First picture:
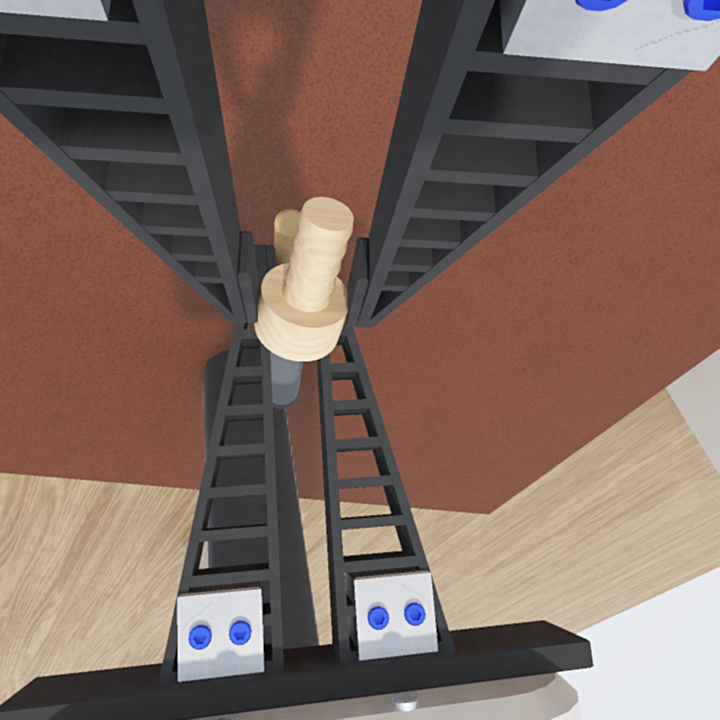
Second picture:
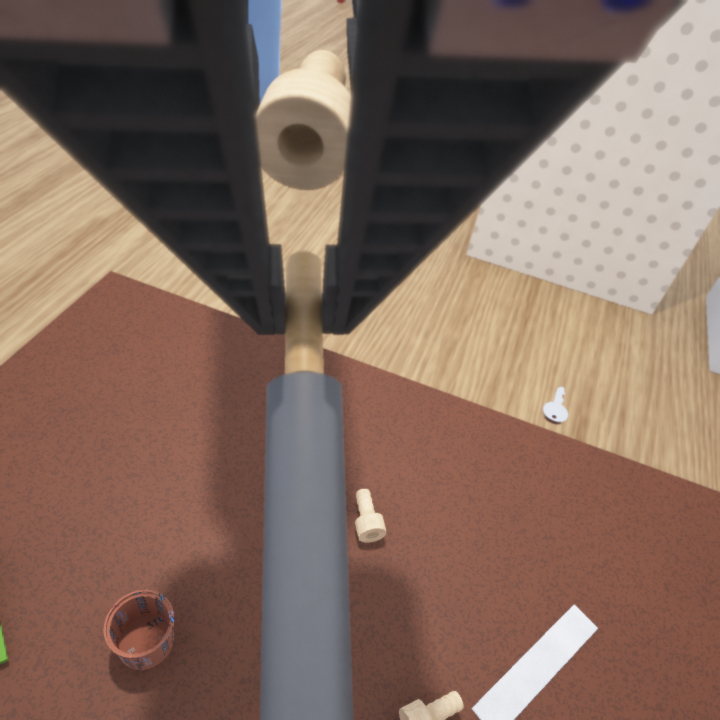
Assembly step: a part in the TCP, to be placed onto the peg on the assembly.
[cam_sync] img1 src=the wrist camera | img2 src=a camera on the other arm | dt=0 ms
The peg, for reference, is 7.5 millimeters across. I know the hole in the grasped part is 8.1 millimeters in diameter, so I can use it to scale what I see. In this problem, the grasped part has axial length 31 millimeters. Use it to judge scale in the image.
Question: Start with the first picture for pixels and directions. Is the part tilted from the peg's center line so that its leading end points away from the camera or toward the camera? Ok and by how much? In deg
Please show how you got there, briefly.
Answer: Leading end at [296, 328]
30 mm back along its center line: [327, 216]
If it were straight, that would be at [304, 256]
The difference has a component of 47.5 px away from the camera
At about 5.07 px/mm, that's 47.5 / 5.07 = 9.4 mm
Its back end leans asin(9.4 / 30) = 18° that way, so its leading end points toward the camera
Final answer: 18° toward
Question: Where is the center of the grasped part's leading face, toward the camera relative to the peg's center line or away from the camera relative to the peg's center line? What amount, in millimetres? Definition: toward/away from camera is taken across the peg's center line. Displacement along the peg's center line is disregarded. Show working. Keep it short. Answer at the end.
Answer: The first picture: leading end at [296, 328], peg at [291, 219]
The second picture: leading end at [300, 146], peg at [303, 256]
Let g be the gap along the axis, d the offset away from the first picture's camera, and s the offset to the right in the first picture
s ≈ 3.0 mm
In the first picture it looks -22.4 mm out along the axis: 0.55 g + 0.83 d - 0.02 s = -22.4
In the second picture it looks 18.9 mm out along the axis: 0.82 g - 0.56 d + 0.07 s = 18.9
Solving: g = 3.0 mm, d = -28.9 mm
Final answer: 28.9 mm toward
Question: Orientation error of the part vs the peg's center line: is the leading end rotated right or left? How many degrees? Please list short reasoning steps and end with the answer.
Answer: Leading end at [296, 328]
30 mm back along its center line: [327, 216]
If it were straight, that would be at [304, 256]
The difference has a component of 21.6 px right
At about 5.9 px/mm, that's 21.6 / 5.9 = 3.7 mm
Its back end leans asin(3.7 / 30) = 7° that way, so its leading end points left
Final answer: 7° left
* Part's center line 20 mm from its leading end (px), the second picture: [316, 95]
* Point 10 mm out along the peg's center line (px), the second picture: [303, 218]
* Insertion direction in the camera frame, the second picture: [0.04, 0.91, -0.42]
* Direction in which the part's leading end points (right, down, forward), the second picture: [-0.09, 0.73, -0.68]
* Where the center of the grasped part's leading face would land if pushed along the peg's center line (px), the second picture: [300, 159]
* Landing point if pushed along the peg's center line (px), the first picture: [296, 334]
